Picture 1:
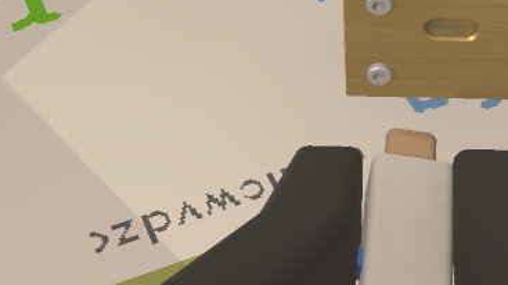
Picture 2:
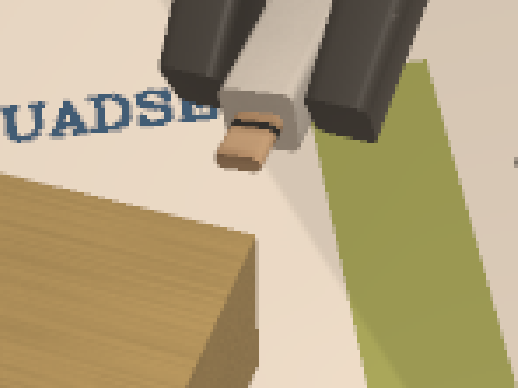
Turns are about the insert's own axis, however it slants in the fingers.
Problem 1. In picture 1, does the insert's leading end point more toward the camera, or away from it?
Away
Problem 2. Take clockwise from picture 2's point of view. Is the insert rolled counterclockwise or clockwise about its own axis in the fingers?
Counterclockwise
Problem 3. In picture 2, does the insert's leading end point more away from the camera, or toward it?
Toward
